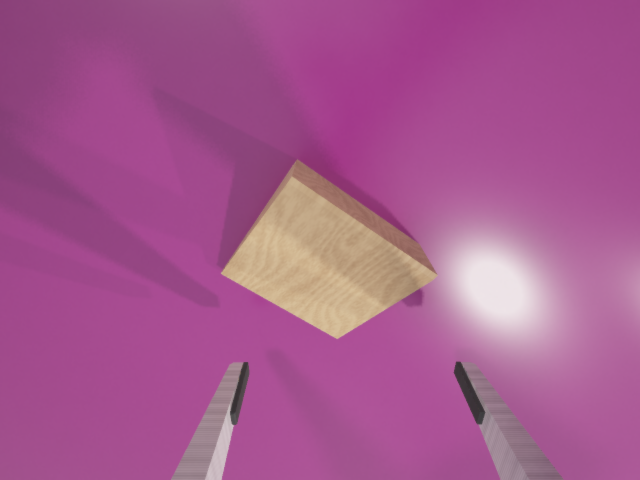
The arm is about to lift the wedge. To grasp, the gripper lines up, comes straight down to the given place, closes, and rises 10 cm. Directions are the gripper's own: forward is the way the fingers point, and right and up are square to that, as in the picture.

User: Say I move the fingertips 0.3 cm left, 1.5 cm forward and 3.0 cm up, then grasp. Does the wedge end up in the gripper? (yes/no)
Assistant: no

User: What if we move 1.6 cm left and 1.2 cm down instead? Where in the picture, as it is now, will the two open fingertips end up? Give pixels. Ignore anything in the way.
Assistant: [209, 390] and [406, 390]

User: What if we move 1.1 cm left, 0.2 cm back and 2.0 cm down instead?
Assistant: [225, 411] and [419, 411]

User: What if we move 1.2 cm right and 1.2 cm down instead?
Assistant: [286, 390] and [483, 390]
